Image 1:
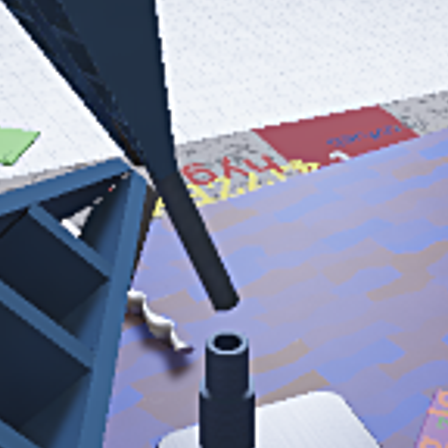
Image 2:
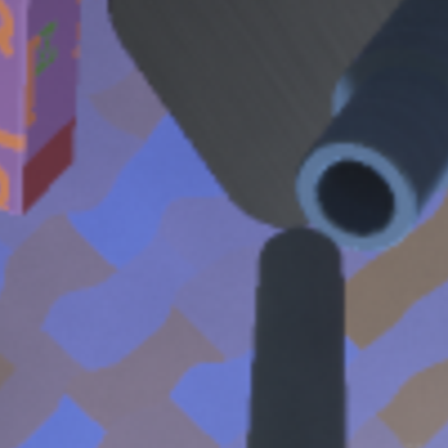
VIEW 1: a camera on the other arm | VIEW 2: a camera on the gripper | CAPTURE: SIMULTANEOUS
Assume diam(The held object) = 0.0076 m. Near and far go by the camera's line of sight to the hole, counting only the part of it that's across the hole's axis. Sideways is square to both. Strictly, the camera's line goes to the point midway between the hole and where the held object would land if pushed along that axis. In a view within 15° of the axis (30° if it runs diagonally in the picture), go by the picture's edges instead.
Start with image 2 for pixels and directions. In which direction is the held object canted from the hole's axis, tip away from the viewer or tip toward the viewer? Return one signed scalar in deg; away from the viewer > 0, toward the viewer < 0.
+14

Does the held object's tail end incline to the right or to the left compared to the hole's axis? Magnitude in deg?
right, 16°
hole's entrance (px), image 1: [227, 342]
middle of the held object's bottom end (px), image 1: [226, 303]
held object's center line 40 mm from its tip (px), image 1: [167, 180]
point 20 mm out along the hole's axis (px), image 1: [227, 282]
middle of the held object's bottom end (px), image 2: [300, 264]
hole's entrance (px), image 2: [354, 197]
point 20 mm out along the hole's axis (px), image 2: [273, 311]
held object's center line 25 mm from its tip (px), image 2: [297, 425]
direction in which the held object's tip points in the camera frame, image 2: [-0.01, -0.57, 0.82]
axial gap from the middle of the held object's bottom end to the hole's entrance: 13.7 mm
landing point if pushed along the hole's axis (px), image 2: [354, 189]
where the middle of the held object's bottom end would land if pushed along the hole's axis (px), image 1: [226, 344]
